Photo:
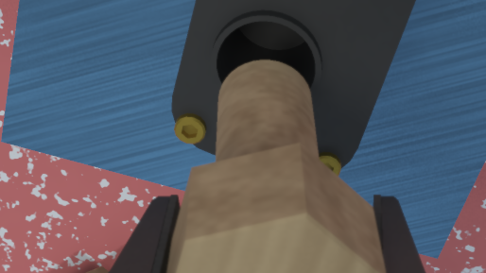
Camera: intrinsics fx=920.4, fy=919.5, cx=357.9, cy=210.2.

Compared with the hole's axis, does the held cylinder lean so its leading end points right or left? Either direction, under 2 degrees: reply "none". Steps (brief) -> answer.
Leading end at (265, 97)
50 mm back along its center line: (270, 245)
If it were straight, that would be at (239, 245)
The difference has a component of 31.0 px right
At about 6.26 px/mm, that's 31.0 / 6.26 = 5.0 mm
Its rear end leans asin(5.0 / 50) = 6° that way, so its leading end points left
Answer: left

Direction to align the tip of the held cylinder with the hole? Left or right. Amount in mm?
left, 0.9 mm

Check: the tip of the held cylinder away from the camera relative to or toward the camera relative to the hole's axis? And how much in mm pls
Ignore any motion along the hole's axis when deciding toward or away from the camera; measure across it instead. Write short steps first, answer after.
Leading end at (265, 97), hole at (266, 67)
Gap along the axis ≈ 5.9 mm
Pushed straight in, it lands at (267, 83)
Its miss has a component of 16.0 px away from the camera
Scale that way ≈ 4.28 px/mm
Offset = 16.0 / 4.28 = 3.7 mm
Answer: away, 3.7 mm

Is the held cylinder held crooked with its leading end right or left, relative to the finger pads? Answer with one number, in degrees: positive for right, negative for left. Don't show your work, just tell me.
-6
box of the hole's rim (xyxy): [216, 21, 315, 110]
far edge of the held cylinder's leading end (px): (259, 128)
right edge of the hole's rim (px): (314, 76)
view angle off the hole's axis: 27 degrees
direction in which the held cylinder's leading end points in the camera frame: [-0.10, -0.58, 0.81]
